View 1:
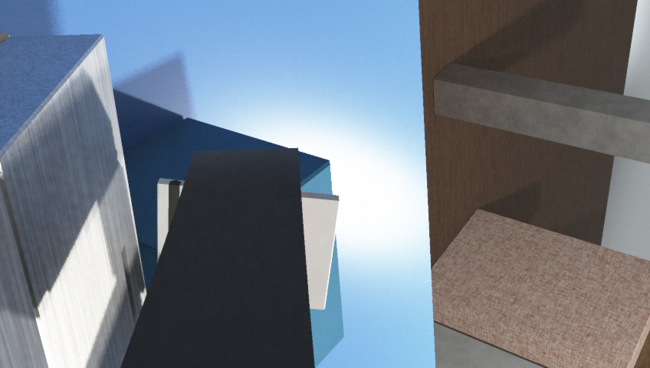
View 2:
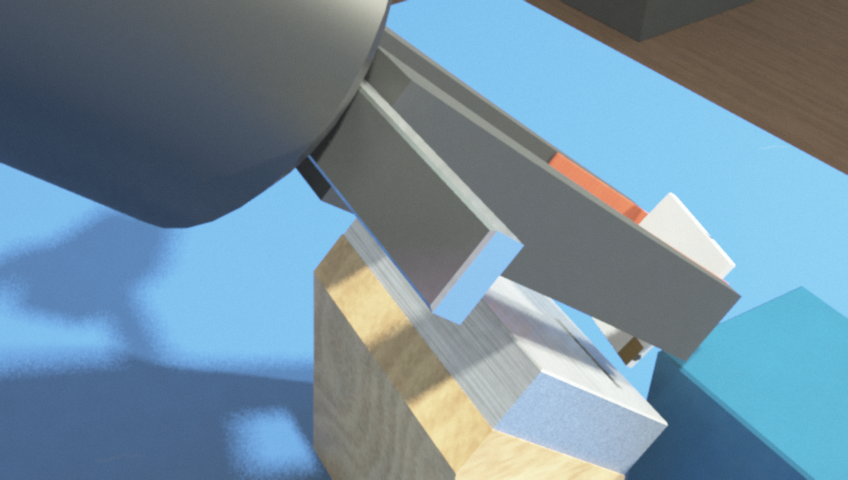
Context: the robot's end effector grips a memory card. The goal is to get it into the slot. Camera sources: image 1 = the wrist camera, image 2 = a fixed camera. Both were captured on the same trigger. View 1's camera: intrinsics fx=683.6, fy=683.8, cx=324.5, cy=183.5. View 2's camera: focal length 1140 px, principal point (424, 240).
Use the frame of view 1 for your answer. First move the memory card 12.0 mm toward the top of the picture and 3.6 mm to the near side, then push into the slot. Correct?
No. That move goes the wrong way. Swing the memory card's back end 7.6° toward the top of the picture, pivoting on its leading end. Shift the memory card 12.0 mm toward the bottom of the picture and 3.6 mm to the near side. Then push it straight in.
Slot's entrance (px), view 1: (133, 307)
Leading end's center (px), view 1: (158, 238)
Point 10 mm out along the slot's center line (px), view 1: (190, 304)
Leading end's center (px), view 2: (601, 329)
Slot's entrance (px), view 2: (587, 352)
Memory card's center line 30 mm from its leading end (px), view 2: (695, 234)
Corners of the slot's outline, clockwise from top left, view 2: (552, 316), (559, 319), (623, 389), (617, 387)
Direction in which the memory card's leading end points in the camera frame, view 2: [-0.63, 0.71, 0.32]
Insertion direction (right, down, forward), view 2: [-0.60, 0.77, 0.20]
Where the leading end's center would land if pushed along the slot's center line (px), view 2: (590, 341)
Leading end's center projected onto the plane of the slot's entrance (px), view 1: (137, 239)
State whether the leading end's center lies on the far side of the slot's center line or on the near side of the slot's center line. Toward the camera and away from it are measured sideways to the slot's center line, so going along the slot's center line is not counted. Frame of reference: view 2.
Far side
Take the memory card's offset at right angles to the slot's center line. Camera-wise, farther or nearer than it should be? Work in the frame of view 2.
Farther
